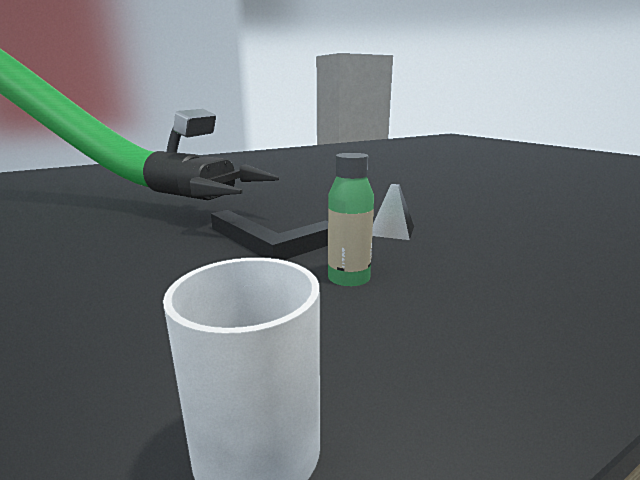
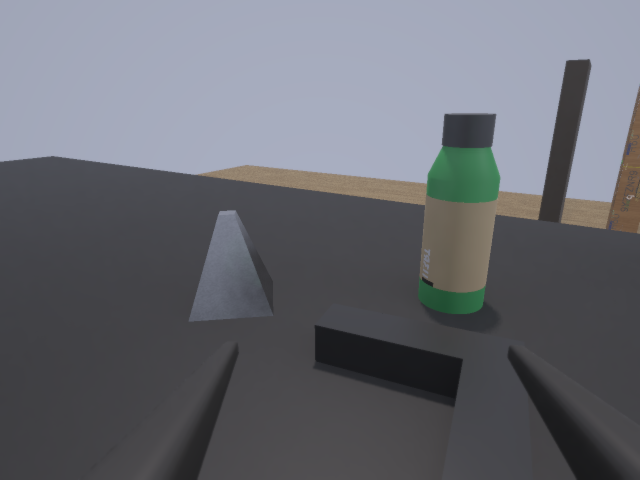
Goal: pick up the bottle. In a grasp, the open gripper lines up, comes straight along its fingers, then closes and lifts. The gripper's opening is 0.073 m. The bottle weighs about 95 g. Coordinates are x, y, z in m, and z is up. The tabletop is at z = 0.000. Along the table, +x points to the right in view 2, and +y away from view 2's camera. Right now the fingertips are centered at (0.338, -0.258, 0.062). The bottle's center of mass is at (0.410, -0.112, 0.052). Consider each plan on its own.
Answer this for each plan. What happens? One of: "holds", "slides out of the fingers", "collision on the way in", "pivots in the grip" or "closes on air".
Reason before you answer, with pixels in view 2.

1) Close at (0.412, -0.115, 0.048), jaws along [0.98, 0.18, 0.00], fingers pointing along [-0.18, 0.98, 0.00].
Open fingertips: (406, 235) and (514, 227)
Their height above the table: 0.048 m
Way in: clear.
The fingers overlap it by 0.017 m from their tips.
Width at the pads: 0.039 m
Once gripped, the pads press on it about 15° from head-on.
Weight: about 95 g
Center of mass: (457, 223)
The pads can hold that.
Answer: holds

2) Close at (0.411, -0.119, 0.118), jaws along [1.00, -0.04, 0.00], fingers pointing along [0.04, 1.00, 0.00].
Open fingertips: (409, 114) and (543, 113)
Their height above the table: 0.118 m
Way in: clear.
The fingers overlap it by 0.007 m from their tips.
They meet a corner or a slope.
That's too steep for friction to hold.
Answer: slides out of the fingers
